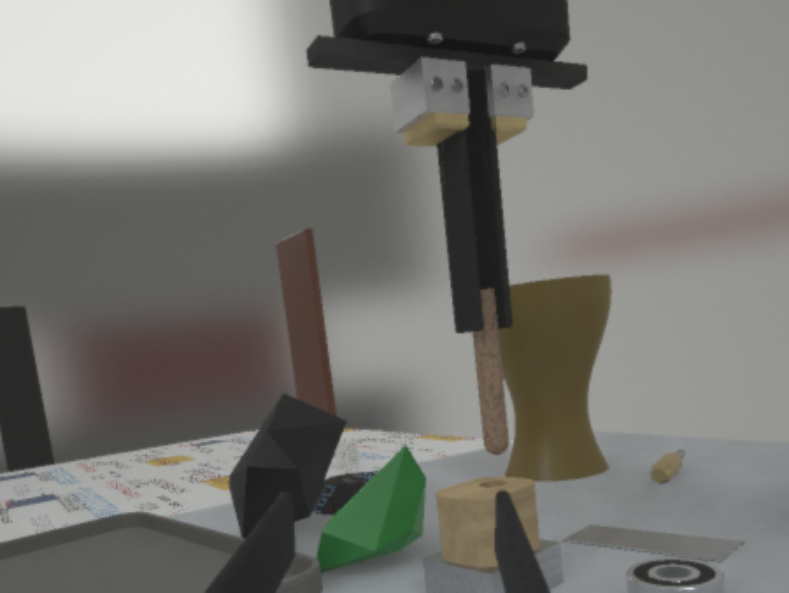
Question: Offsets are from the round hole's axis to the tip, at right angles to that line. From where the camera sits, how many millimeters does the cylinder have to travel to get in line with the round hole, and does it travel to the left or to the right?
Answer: 3 mm, to the left
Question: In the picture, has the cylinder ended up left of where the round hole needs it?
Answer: No
